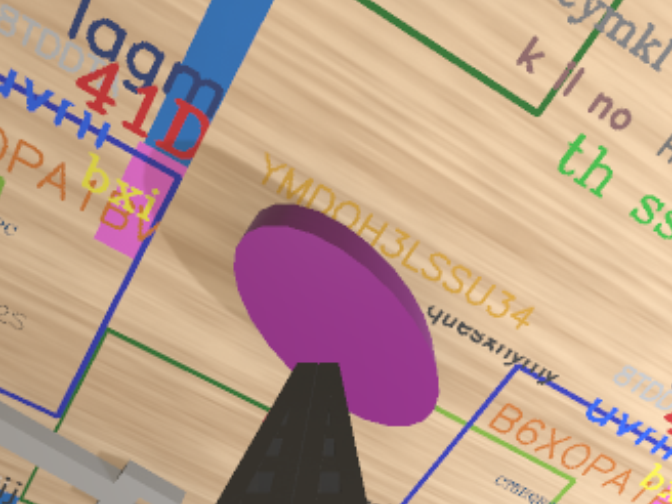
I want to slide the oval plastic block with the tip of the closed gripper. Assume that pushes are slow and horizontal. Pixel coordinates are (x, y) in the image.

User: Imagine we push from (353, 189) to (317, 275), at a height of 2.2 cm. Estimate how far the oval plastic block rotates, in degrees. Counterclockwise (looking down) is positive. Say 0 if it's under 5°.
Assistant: 15
